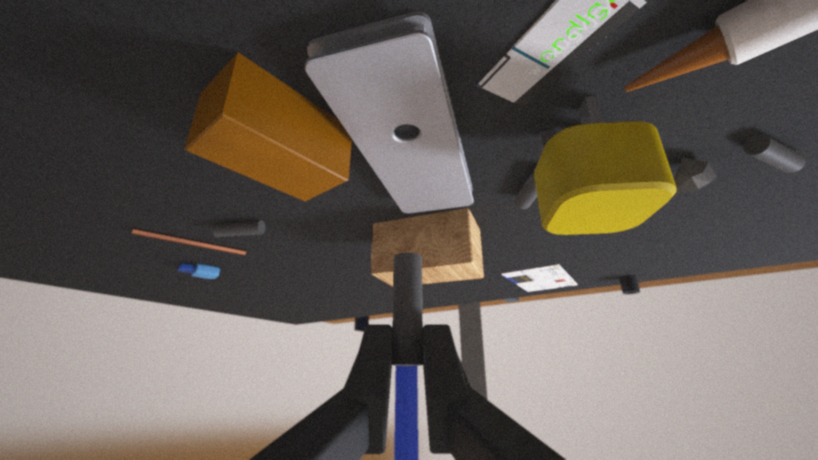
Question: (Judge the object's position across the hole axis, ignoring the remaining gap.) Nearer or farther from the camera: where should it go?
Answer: farther
